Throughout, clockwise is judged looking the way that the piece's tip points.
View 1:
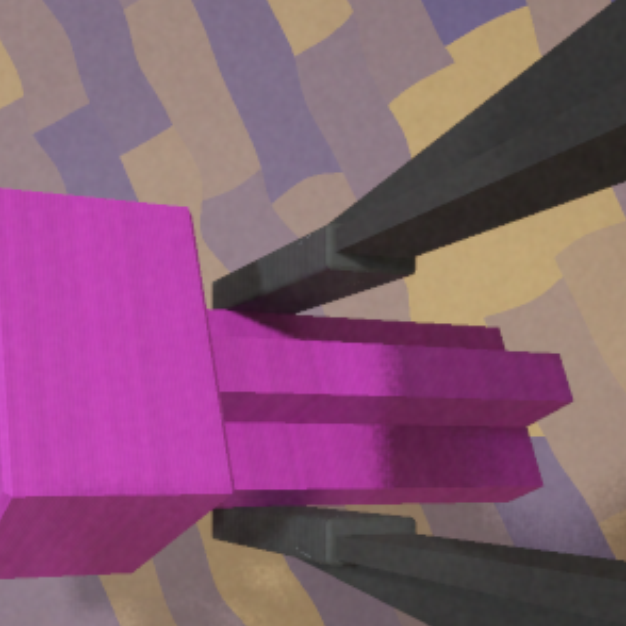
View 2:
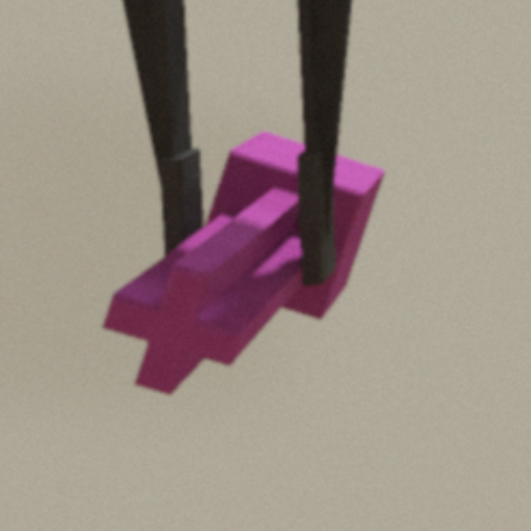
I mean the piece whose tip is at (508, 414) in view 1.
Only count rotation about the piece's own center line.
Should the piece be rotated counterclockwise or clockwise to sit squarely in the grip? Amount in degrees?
Clockwise, 20°
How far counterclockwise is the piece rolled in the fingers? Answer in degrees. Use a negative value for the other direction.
20
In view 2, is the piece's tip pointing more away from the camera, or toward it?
Toward
